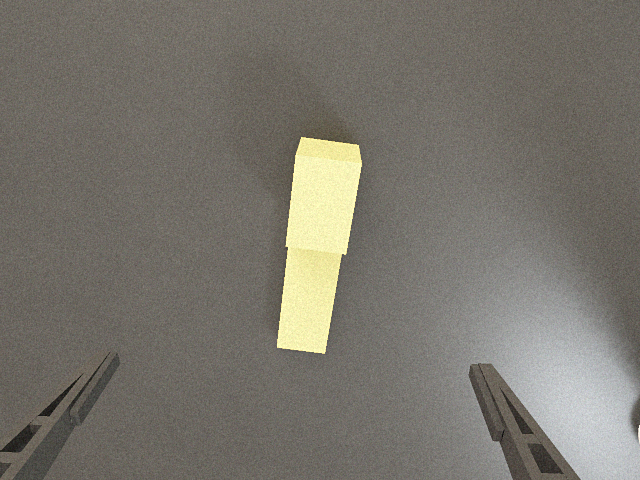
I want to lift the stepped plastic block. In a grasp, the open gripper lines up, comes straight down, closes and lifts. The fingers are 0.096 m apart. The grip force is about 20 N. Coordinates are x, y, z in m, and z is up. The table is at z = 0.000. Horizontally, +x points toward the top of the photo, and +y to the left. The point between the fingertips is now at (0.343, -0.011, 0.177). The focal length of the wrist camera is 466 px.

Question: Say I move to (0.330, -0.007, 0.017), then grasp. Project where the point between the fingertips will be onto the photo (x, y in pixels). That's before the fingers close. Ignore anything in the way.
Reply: (309, 203)

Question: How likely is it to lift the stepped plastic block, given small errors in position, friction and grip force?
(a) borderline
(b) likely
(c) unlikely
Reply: b

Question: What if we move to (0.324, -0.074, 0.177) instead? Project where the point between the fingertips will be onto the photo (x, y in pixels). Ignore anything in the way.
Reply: (511, 421)

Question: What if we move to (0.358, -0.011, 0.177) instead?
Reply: (287, 318)
